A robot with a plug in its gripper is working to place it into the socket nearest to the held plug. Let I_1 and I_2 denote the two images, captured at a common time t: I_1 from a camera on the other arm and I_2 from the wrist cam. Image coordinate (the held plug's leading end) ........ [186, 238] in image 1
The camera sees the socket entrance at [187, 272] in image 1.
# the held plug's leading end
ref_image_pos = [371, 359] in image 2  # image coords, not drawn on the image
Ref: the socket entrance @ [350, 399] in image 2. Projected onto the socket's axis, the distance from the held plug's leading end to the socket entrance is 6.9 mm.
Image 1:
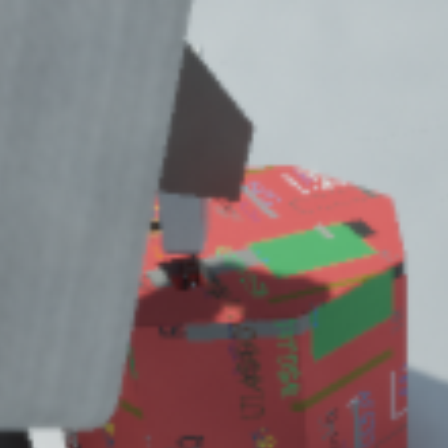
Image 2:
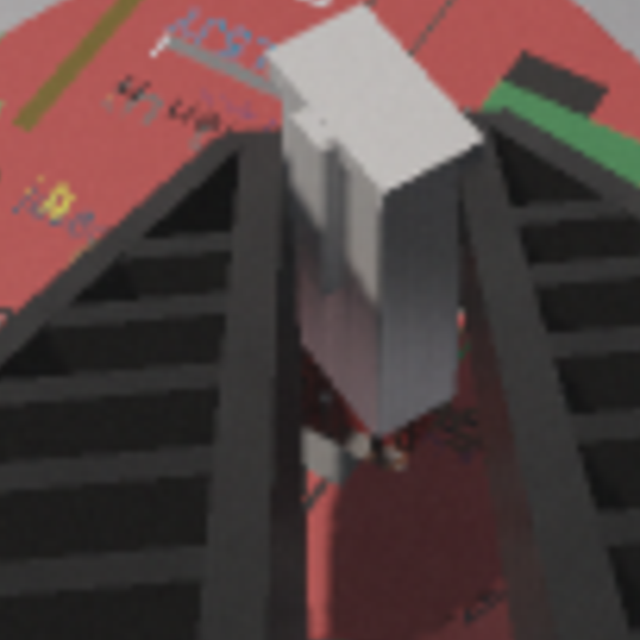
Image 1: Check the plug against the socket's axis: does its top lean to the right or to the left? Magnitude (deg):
right, 3°
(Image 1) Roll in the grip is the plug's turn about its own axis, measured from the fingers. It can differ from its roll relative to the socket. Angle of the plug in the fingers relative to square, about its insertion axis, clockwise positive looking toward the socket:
-30°
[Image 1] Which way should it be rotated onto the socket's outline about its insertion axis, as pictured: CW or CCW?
CCW
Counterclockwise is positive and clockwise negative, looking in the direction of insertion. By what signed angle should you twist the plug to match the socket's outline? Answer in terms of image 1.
+25°
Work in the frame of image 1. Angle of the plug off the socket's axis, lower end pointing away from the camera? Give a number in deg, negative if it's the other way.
1
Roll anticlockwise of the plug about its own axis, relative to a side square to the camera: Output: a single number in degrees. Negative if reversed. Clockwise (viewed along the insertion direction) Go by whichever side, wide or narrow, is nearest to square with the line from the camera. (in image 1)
-8
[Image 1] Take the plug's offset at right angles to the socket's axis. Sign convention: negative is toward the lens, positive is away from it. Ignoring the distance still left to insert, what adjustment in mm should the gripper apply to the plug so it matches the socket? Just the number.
2
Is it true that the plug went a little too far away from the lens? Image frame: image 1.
No
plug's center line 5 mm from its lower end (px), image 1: [184, 209]
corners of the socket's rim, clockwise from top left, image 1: [155, 263], [196, 253], [221, 281], [178, 291]
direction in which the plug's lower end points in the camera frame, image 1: [-0.02, 0.79, 0.61]
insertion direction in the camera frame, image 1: [0.03, 0.80, 0.60]
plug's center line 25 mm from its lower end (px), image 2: [372, 131]
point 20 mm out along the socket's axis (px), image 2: [335, 236]
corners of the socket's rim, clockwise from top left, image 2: [306, 326], [448, 398], [396, 476], [252, 400]
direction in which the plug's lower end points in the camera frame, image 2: [0.03, 0.69, 0.73]
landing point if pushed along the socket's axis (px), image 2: [375, 411]
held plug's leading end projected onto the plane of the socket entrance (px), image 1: [192, 276]
